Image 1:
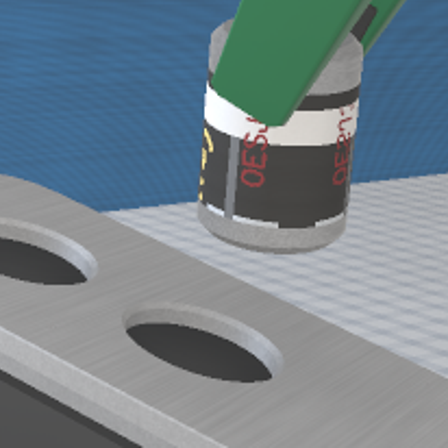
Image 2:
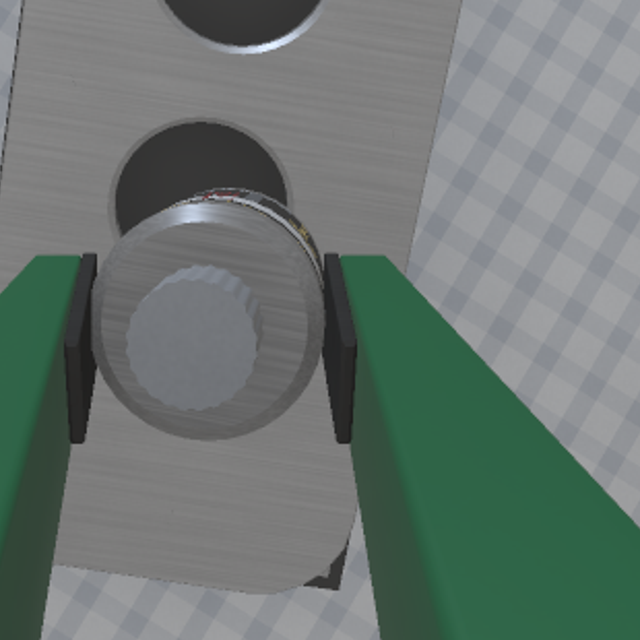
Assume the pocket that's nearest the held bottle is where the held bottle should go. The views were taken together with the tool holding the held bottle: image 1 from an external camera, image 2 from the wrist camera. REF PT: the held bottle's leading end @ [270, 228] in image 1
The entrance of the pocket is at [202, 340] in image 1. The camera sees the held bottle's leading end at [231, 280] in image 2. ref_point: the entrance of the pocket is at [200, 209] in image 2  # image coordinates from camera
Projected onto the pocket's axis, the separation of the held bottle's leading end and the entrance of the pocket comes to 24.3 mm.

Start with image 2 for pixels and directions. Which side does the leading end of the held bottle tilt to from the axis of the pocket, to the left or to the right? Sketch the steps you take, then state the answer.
Leading end at [231, 280]
50 mm back along its center line: [192, 342]
If it were straight, that would be at [239, 418]
The difference has a component of 46.6 px to the left
At about 9.07 px/mm, that's 46.6 / 9.07 = 5.1 mm
Its back end leans asin(5.1 / 50) = 6° that way, so its leading end points to the right
Answer: Right

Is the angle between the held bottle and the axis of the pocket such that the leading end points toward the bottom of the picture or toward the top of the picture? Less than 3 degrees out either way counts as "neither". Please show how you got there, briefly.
Leading end at [231, 280]
50 mm back along its center line: [192, 342]
If it were straight, that would be at [239, 418]
The difference has a component of 72.9 px toward the top of the picture
At about 8.54 px/mm, that's 72.9 / 8.54 = 8.5 mm
Its back end leans asin(8.5 / 50) = 10° that way, so its leading end points toward the bottom of the picture
Answer: Down

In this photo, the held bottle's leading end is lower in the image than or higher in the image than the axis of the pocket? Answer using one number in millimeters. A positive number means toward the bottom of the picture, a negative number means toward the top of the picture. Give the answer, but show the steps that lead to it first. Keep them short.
Leading end at [231, 280], pocket at [200, 209]
Gap along the axis ≈ 24.3 mm
Pushed straight in, it lands at [228, 238]
Its miss has a component of 29.1 px toward the bottom of the picture
Scale that way ≈ 5.5 px/mm
Offset = 29.1 / 5.5 = 5.3 mm
Answer: 5.3
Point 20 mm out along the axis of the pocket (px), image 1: [231, 245]
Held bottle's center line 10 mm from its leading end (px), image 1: [274, 179]
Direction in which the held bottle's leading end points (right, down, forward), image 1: [-0.07, 0.98, 0.20]
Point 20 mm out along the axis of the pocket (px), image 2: [199, 239]
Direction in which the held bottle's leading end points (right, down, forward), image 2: [0.10, -0.02, 0.99]
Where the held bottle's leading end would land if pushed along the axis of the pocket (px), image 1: [235, 343]
